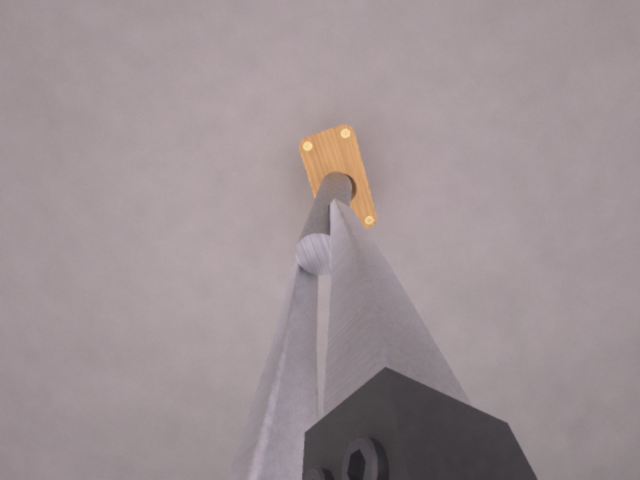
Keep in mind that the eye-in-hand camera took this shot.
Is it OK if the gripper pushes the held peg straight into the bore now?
No. Tilt the held peg's rear end 6° right and 14° up in the image, pivoting on its tip. Move the held peg 3.1 mm right and 1.9 mm down in the image. Then push it straight in.
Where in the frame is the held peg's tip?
[336, 187]
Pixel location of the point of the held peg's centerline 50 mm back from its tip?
[327, 225]
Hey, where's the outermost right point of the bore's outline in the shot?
[356, 189]
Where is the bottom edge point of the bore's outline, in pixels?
[340, 205]
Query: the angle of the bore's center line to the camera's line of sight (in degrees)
7°
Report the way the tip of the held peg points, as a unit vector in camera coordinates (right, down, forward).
[0.13, -0.51, 0.85]
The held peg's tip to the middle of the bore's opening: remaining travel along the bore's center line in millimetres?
Hard to tell when looking along the axis: roughly 0 to 8 mm. A side view would settle it.
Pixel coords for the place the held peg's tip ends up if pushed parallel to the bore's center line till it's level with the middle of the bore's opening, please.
[335, 186]
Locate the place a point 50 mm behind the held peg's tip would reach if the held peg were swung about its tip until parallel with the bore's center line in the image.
[340, 199]
